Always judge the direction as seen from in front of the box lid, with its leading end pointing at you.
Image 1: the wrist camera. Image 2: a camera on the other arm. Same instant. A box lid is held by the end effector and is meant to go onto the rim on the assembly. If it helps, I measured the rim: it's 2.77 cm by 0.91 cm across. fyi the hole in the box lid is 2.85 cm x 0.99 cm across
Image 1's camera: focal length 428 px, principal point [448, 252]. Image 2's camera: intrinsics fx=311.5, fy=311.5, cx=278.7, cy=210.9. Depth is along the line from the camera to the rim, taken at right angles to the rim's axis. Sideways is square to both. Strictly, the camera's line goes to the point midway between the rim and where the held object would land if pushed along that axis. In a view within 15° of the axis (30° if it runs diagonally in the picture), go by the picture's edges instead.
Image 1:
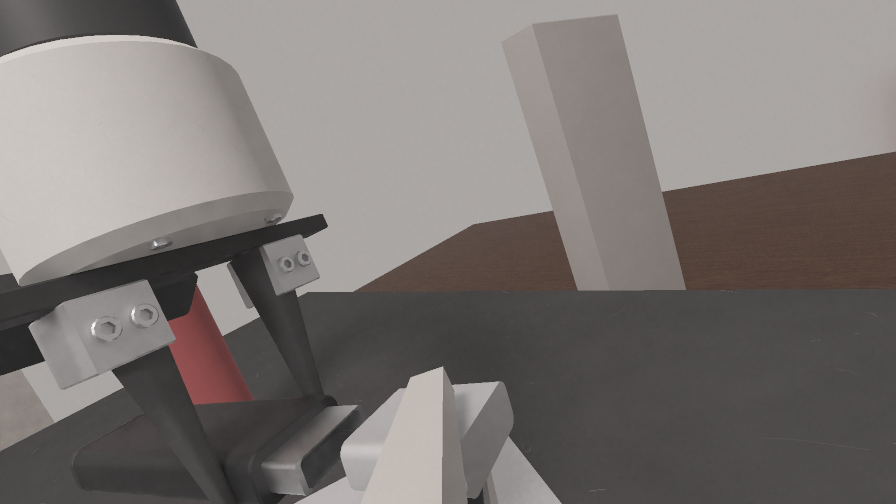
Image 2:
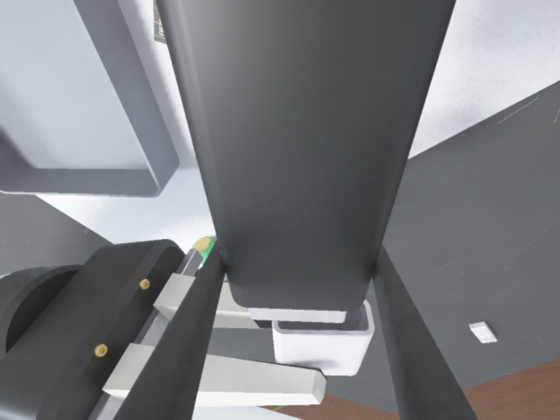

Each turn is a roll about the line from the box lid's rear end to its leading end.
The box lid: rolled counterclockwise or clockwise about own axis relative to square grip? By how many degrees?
Counterclockwise, 13 degrees

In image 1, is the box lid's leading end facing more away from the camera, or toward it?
Away
